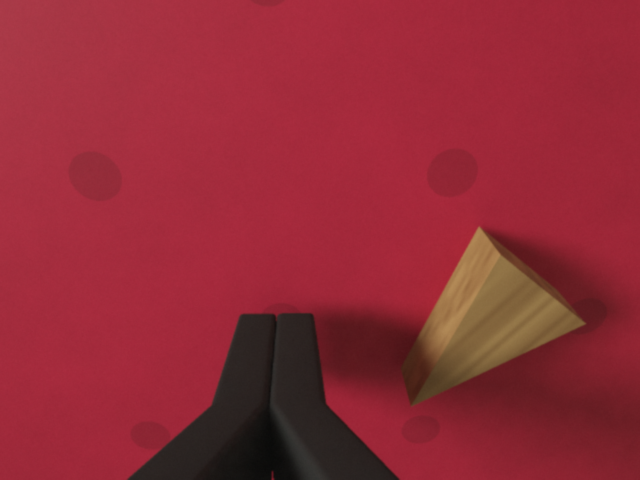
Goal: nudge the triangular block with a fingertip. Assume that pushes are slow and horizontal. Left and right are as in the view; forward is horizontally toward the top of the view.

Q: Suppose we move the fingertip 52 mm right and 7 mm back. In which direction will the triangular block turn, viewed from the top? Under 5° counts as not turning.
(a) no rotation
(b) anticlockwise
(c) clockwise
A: b
